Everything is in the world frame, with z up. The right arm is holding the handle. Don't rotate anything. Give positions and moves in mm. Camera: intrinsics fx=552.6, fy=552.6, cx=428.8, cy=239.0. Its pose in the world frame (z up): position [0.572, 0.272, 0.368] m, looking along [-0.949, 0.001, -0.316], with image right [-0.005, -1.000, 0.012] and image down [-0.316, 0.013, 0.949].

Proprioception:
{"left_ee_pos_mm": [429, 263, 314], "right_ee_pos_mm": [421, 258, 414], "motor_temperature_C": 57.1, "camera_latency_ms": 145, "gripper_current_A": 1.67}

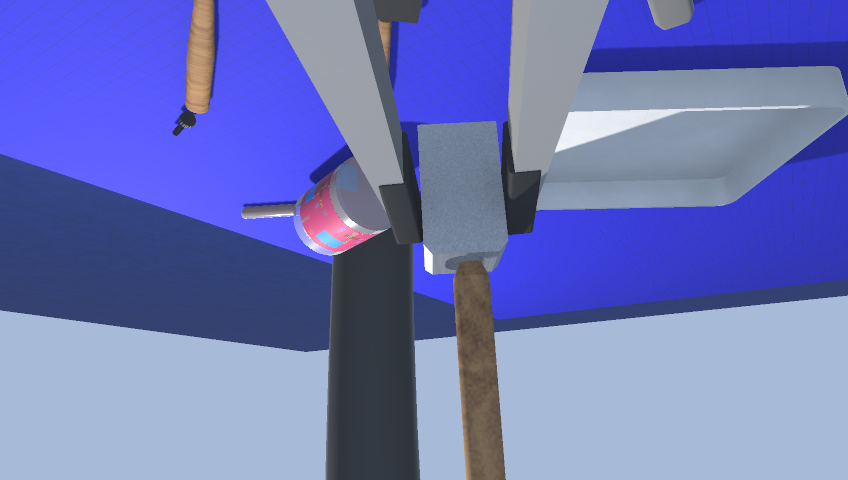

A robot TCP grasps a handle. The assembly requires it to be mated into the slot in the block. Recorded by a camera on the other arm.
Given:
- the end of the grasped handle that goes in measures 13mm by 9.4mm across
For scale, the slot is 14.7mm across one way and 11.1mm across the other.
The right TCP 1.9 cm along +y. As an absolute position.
[421, 277, 414]
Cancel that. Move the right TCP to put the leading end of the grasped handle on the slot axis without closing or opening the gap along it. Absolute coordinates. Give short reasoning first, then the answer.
Now at [421, 258, 414]
Move by [-5, 1, 0]
x: 421 - 5 = 416
y: 258 + 1 = 259
z: 414 + 0 = 414
Final answer: [416, 259, 414]
